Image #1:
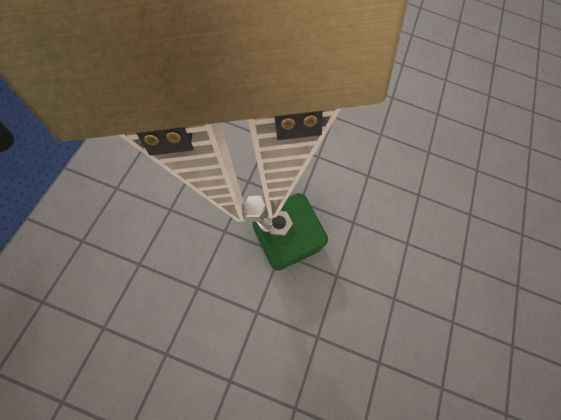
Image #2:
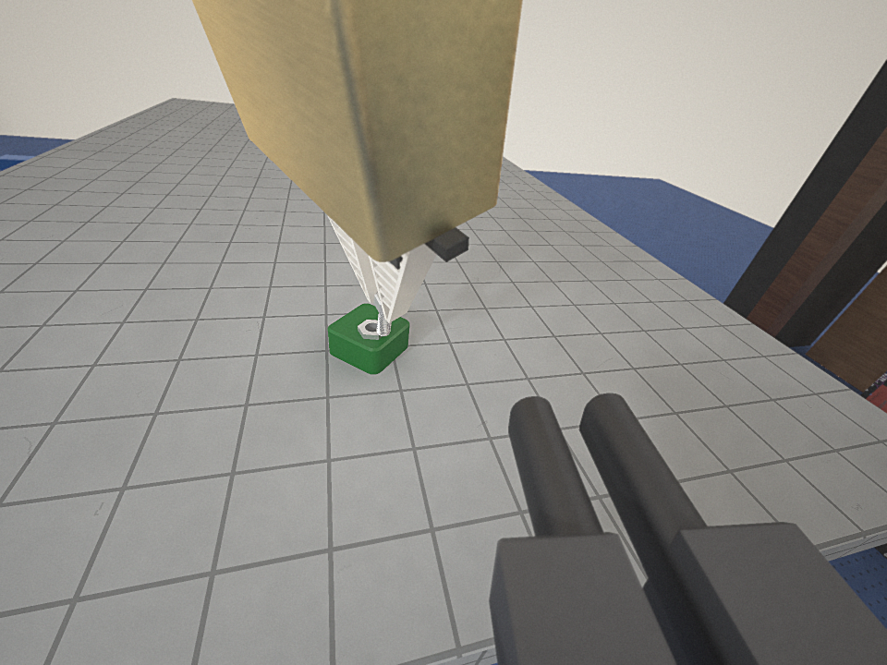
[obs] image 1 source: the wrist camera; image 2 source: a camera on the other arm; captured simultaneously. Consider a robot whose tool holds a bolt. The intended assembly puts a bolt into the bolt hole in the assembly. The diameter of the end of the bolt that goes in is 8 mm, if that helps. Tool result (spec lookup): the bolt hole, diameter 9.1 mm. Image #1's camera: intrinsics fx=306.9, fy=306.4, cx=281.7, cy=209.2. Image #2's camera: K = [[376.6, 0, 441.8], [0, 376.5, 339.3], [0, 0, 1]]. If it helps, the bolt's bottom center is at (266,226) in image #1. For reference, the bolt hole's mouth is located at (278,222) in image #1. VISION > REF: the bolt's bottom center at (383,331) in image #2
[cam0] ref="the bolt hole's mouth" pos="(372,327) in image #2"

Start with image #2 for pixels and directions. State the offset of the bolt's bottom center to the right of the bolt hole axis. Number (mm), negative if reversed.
6.2

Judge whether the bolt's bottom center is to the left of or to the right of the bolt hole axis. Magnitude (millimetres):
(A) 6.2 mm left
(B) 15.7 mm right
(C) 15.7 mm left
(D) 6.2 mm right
D

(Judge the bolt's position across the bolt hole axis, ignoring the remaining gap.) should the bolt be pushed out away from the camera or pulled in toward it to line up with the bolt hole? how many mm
pushed out away from the camera, 5.4 mm

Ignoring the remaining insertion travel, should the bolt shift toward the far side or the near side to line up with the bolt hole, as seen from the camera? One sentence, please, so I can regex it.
It should shift toward the far side.

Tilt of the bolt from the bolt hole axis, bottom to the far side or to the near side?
far side
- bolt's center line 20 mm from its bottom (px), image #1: (258,213)
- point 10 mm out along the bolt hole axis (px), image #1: (280,217)
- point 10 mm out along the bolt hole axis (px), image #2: (372,313)
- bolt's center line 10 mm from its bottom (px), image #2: (384,320)
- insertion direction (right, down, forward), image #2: [-0.12, 0.79, 0.60]
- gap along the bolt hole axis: 1.1 mm
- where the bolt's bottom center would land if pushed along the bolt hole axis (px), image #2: (383,332)
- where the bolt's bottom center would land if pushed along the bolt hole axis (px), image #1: (266,226)

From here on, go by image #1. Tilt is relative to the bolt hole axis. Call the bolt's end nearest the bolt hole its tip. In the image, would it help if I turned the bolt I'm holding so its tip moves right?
No
